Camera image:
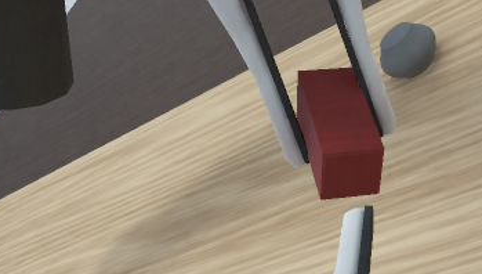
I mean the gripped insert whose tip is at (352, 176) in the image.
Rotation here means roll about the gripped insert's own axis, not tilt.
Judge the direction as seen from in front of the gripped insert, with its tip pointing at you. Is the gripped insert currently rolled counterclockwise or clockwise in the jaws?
Clockwise
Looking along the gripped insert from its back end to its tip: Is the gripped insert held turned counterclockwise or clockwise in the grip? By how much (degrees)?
Counterclockwise, 19.3 degrees
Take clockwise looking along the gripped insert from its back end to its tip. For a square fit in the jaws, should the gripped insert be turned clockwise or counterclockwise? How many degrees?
Clockwise, 19.3 degrees
